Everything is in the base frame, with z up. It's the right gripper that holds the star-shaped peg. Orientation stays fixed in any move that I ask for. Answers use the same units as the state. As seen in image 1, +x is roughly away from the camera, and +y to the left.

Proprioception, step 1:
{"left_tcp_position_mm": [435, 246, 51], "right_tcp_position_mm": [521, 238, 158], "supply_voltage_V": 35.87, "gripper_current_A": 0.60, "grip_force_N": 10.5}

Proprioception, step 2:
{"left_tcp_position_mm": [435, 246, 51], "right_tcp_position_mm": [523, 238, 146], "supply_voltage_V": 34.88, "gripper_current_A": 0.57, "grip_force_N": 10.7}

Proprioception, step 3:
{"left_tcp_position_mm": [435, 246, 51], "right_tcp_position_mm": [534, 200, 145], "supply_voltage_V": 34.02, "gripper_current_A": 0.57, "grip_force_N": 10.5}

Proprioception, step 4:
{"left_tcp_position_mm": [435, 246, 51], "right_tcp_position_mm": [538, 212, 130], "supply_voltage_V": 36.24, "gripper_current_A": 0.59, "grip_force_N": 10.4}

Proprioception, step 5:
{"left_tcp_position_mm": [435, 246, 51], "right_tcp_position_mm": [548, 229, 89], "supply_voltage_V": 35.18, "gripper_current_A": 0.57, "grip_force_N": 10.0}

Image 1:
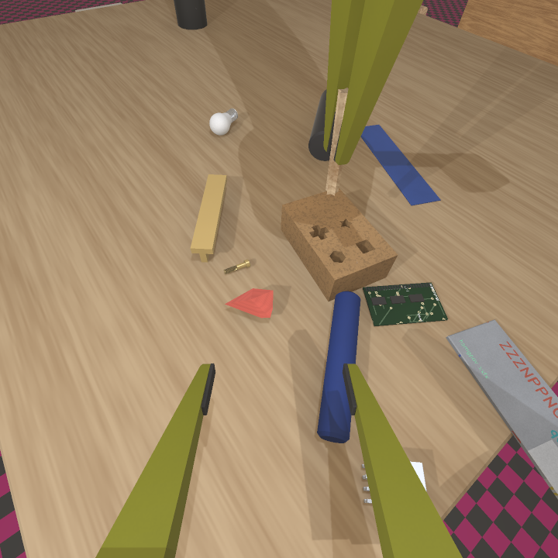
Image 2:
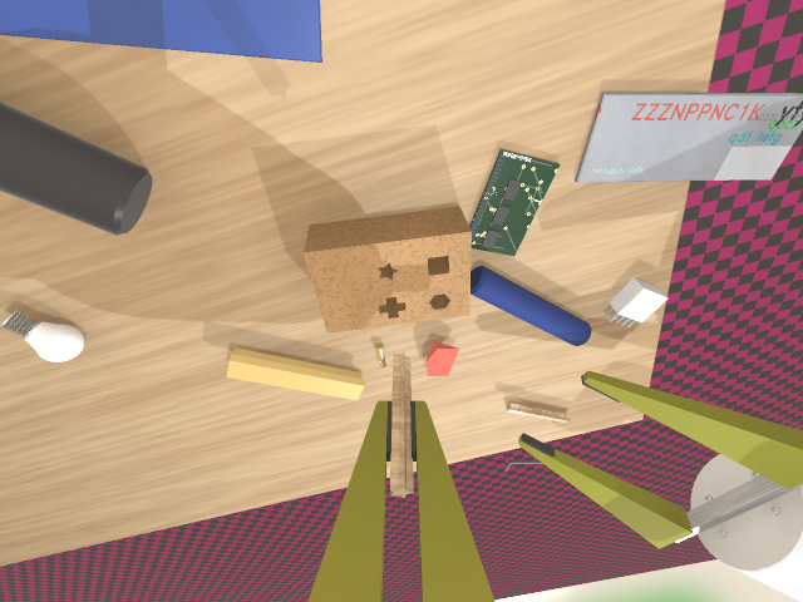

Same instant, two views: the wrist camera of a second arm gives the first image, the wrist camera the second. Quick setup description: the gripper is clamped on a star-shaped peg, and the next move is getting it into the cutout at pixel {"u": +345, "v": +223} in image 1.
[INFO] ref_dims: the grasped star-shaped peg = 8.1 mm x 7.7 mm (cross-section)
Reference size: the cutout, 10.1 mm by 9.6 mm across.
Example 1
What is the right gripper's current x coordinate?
548
